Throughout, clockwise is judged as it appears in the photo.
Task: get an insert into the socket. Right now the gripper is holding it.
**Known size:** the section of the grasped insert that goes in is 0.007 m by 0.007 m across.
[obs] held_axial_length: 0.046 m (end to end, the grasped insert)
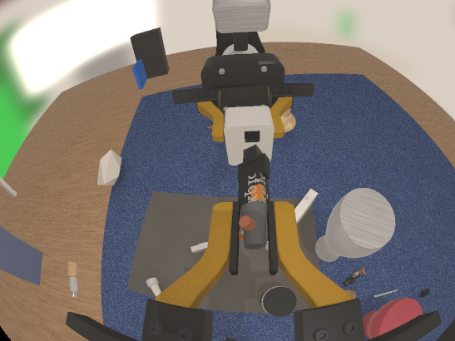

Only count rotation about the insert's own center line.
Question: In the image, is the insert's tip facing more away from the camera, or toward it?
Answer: away

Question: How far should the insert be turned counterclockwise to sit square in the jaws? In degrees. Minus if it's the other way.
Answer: -31
